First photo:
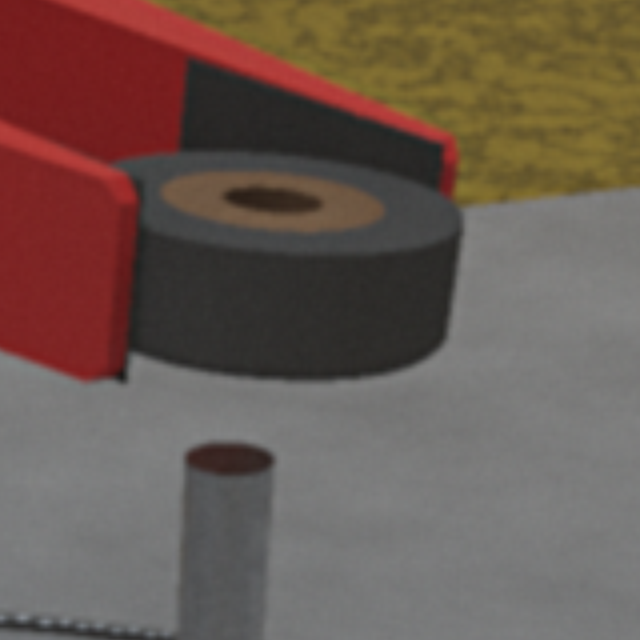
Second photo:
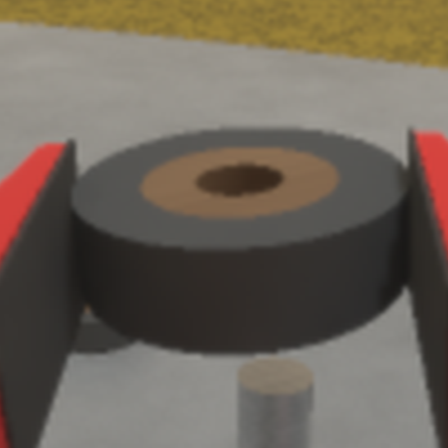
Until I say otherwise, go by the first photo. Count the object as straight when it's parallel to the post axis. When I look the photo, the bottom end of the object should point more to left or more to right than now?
right
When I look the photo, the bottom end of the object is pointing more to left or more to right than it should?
left
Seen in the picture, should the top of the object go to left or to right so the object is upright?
left
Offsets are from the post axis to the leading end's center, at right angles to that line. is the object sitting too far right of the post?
yes
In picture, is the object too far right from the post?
Yes
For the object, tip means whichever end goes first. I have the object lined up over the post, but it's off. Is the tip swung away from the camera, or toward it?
Toward the camera.
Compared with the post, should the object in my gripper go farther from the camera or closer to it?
It should go closer to the camera.
